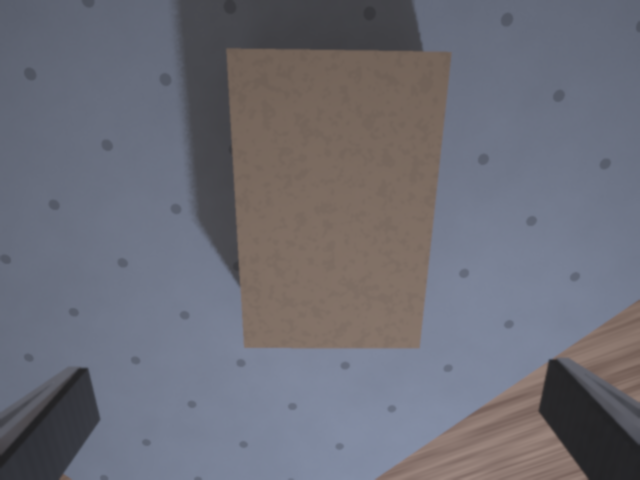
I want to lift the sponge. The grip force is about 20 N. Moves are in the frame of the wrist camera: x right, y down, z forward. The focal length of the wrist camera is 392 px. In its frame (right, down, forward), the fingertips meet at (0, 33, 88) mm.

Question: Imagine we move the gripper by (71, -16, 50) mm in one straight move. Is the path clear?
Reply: Yes.
